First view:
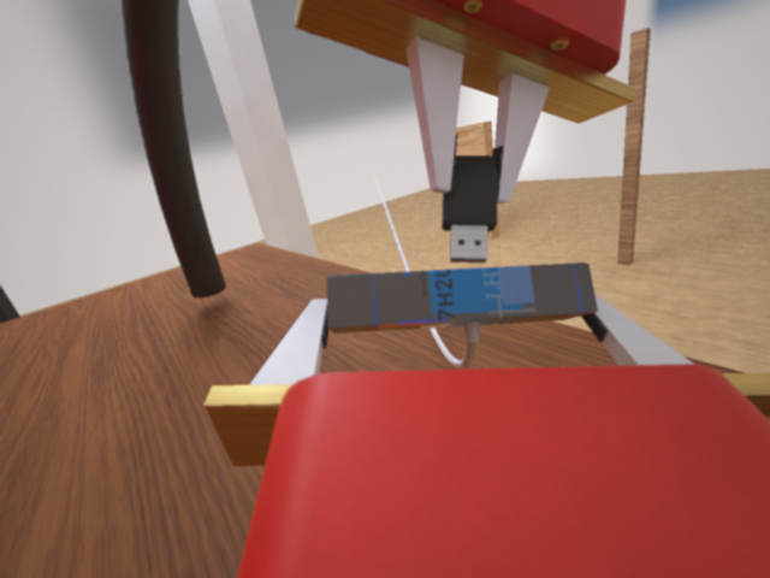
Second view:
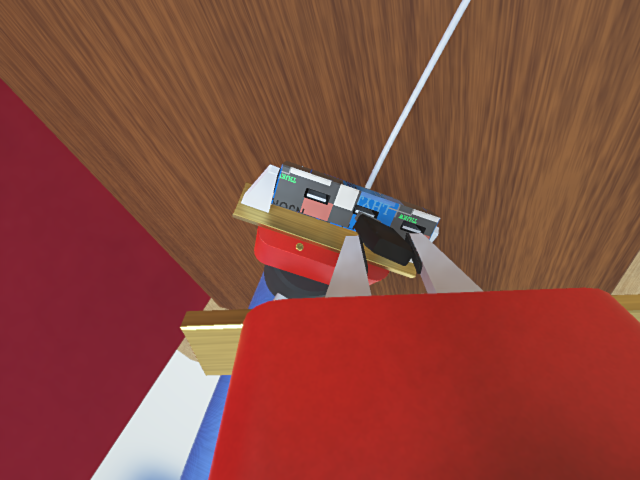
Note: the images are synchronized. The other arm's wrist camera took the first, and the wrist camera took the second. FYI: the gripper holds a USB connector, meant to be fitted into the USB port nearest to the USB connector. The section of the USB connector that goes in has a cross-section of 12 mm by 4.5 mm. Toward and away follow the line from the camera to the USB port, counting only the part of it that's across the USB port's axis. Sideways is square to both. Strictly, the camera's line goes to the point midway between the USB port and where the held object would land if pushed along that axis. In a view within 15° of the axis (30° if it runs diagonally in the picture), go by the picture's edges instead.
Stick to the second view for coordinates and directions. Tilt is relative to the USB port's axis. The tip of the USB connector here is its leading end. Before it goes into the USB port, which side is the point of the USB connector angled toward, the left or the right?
It's angled toward the left.

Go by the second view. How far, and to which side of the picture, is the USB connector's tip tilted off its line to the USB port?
6° to the left

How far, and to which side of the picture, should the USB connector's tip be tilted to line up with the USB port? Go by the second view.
6° to the right

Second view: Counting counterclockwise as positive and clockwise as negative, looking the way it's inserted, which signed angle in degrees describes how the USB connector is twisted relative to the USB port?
-8°

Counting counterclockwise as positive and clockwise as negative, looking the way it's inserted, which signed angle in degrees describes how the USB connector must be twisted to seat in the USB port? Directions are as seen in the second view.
8°

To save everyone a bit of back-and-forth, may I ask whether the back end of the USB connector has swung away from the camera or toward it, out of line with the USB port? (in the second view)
Away

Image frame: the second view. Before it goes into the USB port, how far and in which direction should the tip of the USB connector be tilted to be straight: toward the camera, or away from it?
5° away from the camera

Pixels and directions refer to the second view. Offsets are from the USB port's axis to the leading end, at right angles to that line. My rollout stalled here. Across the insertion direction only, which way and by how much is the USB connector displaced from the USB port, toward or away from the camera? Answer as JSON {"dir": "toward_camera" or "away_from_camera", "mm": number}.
{"dir": "away_from_camera", "mm": 2}

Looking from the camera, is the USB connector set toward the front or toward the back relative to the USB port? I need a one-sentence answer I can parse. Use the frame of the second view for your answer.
It is set toward the back.

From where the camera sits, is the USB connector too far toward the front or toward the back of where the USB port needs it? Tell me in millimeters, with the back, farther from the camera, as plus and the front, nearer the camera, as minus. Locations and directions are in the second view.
+2 mm

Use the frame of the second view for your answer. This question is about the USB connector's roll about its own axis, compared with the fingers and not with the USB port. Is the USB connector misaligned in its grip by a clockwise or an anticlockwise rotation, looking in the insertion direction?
Clockwise
